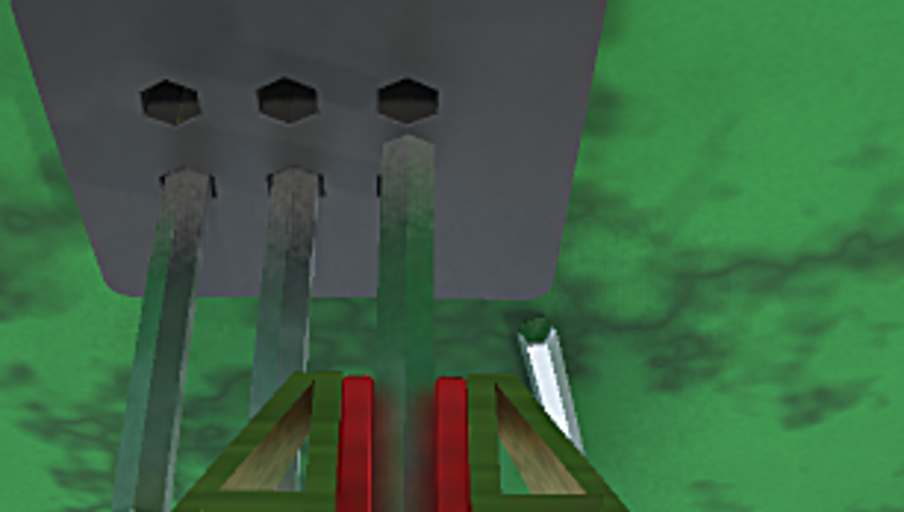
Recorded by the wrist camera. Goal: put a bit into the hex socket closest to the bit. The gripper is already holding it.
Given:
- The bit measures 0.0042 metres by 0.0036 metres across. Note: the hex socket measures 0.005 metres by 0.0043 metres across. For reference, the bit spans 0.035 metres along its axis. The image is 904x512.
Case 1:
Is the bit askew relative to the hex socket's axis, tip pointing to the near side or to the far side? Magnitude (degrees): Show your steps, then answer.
If it were straight, the bit would be seen about 47° from end-on
It's seen about 48° from end-on
Its back end leans 48 - 47 = 1° to the far side, so its tip points to the near side
Final answer: 1 degree to the near side
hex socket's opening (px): [407, 103]
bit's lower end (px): [408, 151]
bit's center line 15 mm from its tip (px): [405, 326]
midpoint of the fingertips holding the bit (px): [404, 391]
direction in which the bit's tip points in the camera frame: [0.00, -0.89, 0.45]
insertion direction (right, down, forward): [0.00, -0.89, 0.46]
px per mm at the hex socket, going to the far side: 9.5
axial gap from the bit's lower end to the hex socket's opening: 5.0 mm
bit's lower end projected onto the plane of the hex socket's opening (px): [409, 103]
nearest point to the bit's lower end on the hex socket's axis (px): [406, 151]
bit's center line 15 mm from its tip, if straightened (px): [405, 324]
